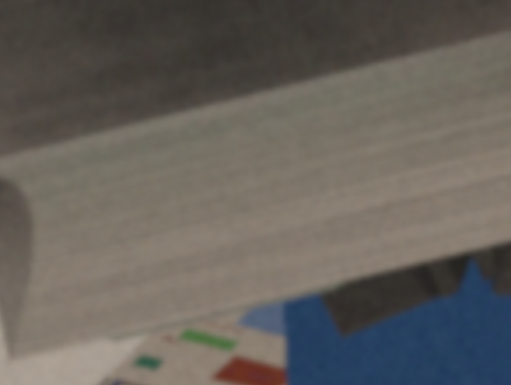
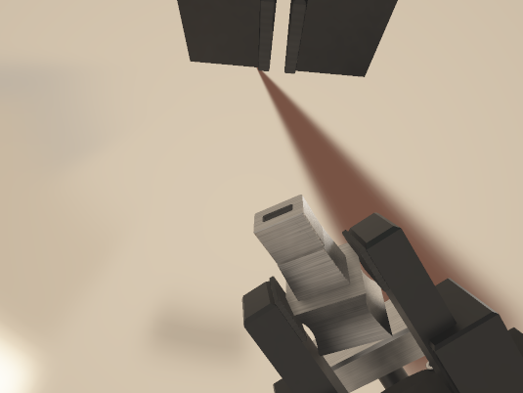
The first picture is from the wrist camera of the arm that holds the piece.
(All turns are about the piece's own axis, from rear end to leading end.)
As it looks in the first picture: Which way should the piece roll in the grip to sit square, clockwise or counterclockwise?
Clockwise

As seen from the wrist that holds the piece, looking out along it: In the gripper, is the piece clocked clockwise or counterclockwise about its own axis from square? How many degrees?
Counterclockwise, 18.5°

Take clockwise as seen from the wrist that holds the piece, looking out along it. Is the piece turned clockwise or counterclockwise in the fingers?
Counterclockwise

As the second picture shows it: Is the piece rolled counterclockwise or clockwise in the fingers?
Clockwise
